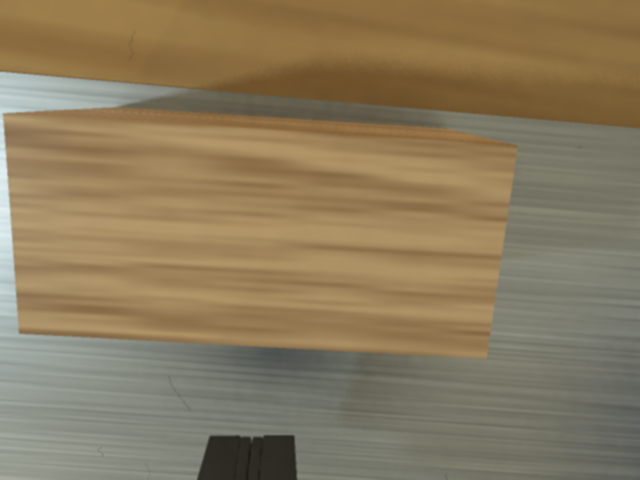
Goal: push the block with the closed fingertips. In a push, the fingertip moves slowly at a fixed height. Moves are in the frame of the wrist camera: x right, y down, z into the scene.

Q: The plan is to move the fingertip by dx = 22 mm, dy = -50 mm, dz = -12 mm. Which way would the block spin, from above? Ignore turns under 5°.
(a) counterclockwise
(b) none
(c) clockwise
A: a

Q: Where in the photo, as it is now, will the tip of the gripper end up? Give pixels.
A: [399, 162]

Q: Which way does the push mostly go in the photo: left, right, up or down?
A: up

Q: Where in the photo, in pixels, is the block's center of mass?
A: [270, 212]
